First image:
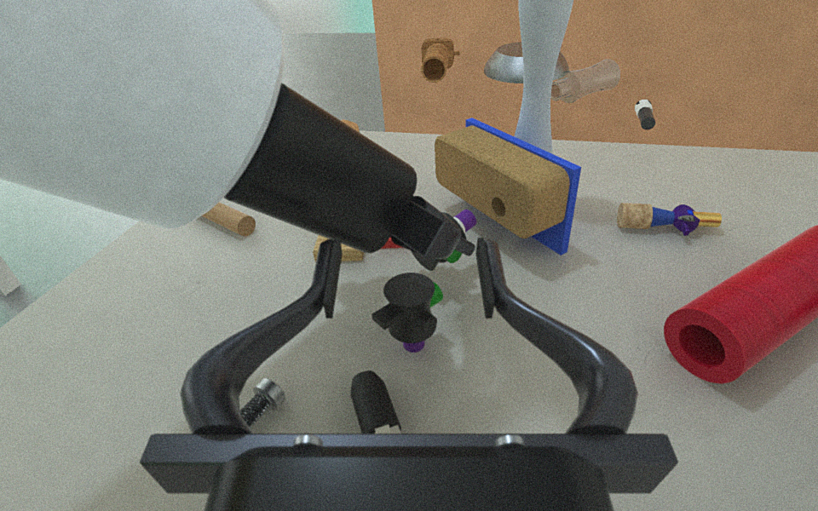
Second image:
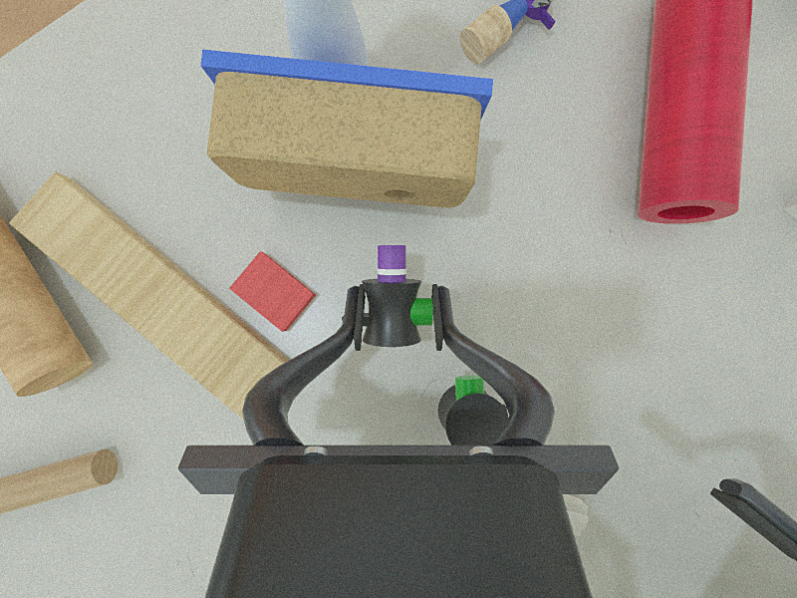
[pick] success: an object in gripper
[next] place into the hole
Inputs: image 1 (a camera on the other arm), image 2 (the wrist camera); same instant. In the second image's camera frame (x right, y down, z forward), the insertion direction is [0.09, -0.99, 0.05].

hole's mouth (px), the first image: (498, 207)
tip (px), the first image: (470, 217)
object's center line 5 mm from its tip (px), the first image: (462, 222)
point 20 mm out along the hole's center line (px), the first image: (467, 220)
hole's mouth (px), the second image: (400, 195)
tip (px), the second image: (391, 245)
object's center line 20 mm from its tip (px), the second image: (391, 303)
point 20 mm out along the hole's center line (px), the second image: (394, 252)
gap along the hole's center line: 17.5 mm
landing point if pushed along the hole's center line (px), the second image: (396, 194)
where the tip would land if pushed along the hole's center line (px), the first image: (496, 206)
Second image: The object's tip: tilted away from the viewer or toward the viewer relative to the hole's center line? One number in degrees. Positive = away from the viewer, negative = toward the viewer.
-10.9
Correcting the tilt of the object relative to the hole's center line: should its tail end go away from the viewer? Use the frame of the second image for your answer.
no
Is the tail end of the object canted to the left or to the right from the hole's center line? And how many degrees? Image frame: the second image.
5.3° right
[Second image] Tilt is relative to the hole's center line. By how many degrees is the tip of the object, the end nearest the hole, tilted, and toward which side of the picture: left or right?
5.3° to the left
